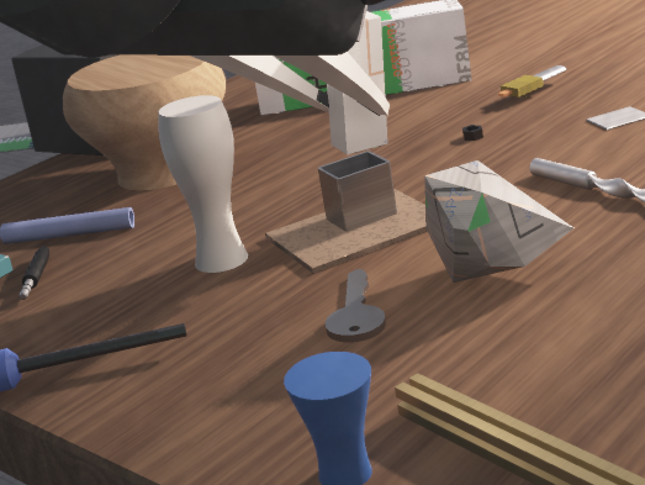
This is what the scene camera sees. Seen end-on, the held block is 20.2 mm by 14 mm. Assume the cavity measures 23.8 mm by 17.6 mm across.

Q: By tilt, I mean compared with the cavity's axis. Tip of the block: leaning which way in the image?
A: Left
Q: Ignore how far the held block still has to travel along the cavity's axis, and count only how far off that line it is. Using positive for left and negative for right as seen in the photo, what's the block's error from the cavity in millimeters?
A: -3.9 mm
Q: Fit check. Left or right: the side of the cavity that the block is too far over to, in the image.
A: Right
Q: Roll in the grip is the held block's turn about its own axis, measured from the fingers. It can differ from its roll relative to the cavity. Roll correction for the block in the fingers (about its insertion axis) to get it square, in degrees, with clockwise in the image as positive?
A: -28°
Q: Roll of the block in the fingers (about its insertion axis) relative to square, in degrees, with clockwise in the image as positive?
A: 28°
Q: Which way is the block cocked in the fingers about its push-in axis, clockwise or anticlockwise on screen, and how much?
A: clockwise, 28°
